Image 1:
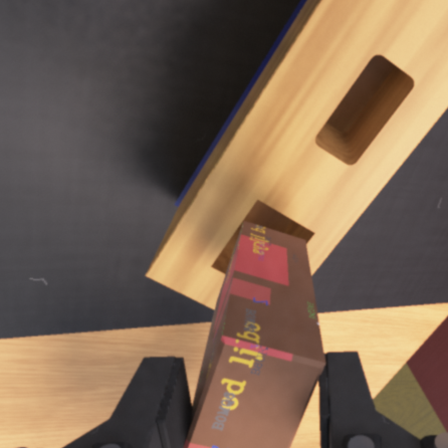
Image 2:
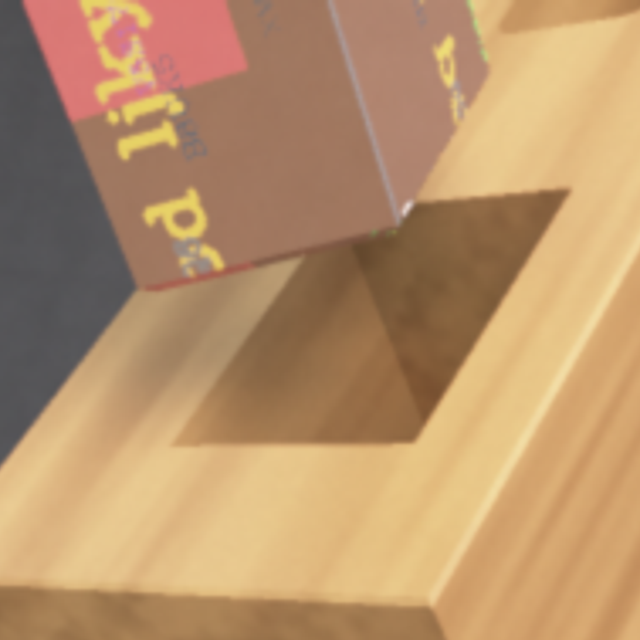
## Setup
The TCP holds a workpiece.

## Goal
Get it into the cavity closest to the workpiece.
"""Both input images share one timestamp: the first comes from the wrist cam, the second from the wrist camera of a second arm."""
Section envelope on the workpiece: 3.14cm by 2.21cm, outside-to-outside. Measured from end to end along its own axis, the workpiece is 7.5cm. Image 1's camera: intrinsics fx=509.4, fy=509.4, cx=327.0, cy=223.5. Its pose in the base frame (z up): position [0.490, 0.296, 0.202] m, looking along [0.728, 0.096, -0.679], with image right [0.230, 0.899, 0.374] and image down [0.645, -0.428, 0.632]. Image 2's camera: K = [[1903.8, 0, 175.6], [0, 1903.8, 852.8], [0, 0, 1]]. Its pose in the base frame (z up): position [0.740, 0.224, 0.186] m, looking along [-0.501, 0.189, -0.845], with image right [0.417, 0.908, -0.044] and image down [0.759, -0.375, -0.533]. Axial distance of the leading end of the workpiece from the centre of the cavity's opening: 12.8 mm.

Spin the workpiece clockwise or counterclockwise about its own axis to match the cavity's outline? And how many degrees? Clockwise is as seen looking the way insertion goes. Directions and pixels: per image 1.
Clockwise, 14°
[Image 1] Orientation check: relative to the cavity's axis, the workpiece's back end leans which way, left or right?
Right
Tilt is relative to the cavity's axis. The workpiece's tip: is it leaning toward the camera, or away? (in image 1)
away
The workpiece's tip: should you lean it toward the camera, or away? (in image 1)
toward
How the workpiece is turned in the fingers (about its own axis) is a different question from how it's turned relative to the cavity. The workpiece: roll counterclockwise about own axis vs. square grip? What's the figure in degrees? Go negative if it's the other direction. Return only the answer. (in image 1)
-21
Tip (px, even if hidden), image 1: x=260, y=269
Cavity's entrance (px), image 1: x=262, y=250
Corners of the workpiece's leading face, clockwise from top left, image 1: x=245, y=223, x=302, y=240, x=274, y=313, x=220, y=298
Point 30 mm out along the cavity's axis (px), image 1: x=255, y=298
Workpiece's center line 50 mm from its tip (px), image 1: x=255, y=348
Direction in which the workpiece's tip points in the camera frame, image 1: [-0.10, -0.32, 0.94]
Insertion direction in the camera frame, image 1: [-0.04, -0.47, 0.88]
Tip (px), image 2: x=324, y=187
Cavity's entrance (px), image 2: x=372, y=316
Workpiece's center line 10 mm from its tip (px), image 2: x=284, y=67
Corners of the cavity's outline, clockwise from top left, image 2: x=337, y=210, x=574, y=187, x=414, y=444, x=169, y=446
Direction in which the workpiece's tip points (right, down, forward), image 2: [0.36, 0.76, 0.54]
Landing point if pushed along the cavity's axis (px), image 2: x=376, y=316
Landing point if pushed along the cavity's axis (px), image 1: x=263, y=250
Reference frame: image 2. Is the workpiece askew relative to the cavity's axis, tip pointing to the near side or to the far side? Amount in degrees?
Near side, 9°
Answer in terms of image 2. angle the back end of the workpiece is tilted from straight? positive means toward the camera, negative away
-9°
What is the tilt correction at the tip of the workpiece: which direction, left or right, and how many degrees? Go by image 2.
Right, 4°
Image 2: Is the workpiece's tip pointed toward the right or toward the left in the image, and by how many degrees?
Toward the left, 4°
